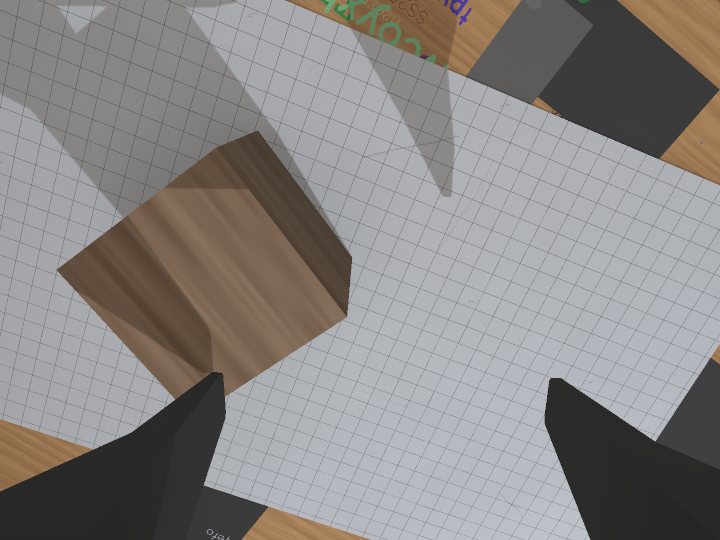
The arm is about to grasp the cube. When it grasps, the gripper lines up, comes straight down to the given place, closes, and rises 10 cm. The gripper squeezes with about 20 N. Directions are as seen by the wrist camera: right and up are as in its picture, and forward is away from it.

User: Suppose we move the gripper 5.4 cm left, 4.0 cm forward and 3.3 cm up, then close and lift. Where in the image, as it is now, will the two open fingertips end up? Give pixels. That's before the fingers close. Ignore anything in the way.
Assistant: [104, 280] and [363, 284]

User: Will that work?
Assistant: Yes

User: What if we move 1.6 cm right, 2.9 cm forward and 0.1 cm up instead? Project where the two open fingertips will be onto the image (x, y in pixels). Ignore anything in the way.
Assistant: [290, 371] and [564, 375]

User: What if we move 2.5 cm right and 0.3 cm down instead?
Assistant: [307, 404] and [630, 409]
